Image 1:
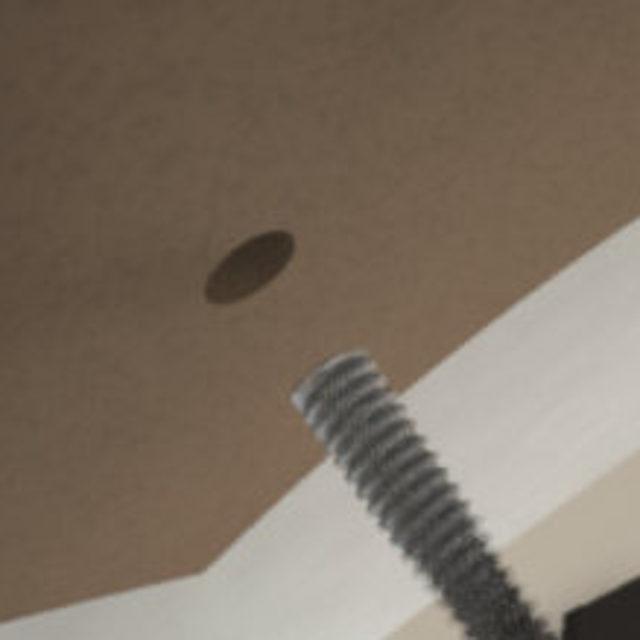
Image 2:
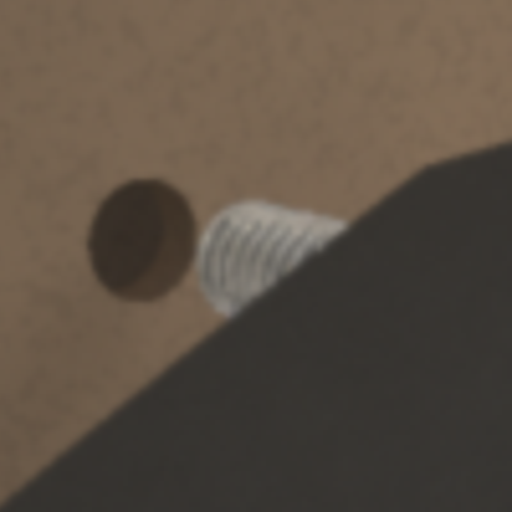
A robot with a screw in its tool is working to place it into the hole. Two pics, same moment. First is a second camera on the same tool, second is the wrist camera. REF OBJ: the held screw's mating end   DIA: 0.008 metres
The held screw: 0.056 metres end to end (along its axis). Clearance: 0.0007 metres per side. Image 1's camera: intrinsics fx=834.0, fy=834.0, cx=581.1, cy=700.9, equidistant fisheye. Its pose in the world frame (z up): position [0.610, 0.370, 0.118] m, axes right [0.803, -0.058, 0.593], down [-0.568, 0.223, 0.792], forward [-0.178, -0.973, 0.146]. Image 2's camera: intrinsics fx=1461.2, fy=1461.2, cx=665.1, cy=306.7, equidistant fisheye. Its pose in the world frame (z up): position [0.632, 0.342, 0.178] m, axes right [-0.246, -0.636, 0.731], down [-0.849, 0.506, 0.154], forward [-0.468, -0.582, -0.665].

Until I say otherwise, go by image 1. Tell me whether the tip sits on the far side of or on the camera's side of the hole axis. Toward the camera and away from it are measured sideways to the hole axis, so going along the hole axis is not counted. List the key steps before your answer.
Image 1: tip at (327, 373), hole at (250, 268)
Image 2: tip at (241, 257), hole at (143, 240)
Let g be the gap along the axis, d the offset away from image 1's camera, and s the offset to the right in image 1
s ≈ -0.1 mm
In image 1 it looks 11.5 mm out along the axis: 0.87 g + 0.48 d = 11.5
In image 2 it looks -0.6 mm across the axis (down is positive): -0.52 d - 0.85 s = -0.6
Solving: g = 12.5 mm, d = 1.3 mm
Final answer: far side
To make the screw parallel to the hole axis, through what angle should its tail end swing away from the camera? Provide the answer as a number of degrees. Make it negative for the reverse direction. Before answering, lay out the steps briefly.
If it were straight, the screw would be seen about 70° from end-on
It's seen about 72° from end-on
Its tail end leans 72 - 70 = 2° away from the camera, so its tip points towards the camera
Final answer: -2
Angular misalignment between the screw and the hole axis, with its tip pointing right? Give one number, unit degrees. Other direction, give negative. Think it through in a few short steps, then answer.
Tip at (327, 373)
20 mm back along its center line: (457, 562)
If it were straight, that would be at (464, 556)
The difference has a component of 8.8 px left
At about 12.06 px/mm, that's 8.8 / 12.06 = 0.7 mm
Its tail end leans asin(0.7 / 20) = 2° that way, so its tip points right
Final answer: 2
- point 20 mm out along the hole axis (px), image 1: (376, 437)
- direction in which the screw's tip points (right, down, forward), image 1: [-0.56, -0.81, -0.17]
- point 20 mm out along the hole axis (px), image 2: (285, 278)
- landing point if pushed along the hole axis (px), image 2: (158, 236)
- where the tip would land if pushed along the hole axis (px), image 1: (253, 274)
